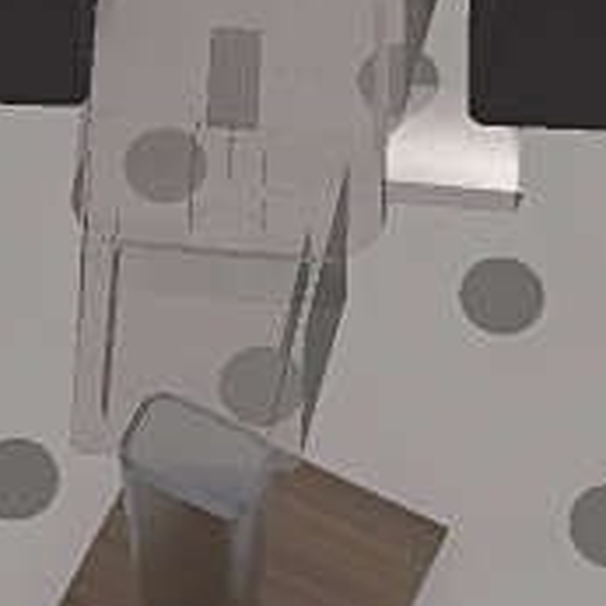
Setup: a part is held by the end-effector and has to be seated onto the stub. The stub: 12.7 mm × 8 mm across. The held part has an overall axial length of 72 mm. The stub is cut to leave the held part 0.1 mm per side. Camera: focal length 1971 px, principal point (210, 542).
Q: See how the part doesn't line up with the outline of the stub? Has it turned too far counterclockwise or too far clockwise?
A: counterclockwise
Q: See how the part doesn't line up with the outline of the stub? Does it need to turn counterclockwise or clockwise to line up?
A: clockwise
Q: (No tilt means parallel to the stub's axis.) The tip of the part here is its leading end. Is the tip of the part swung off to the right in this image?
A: No.
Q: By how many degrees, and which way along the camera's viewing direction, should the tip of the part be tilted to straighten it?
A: 8.9° away from the camera
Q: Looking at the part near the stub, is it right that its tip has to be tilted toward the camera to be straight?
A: No
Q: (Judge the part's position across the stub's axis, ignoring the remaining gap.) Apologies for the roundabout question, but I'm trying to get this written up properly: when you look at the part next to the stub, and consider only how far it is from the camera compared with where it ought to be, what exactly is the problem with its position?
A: It's too close to the camera
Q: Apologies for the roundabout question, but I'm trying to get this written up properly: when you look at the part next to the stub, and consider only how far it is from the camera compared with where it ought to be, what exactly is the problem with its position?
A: It's too close to the camera
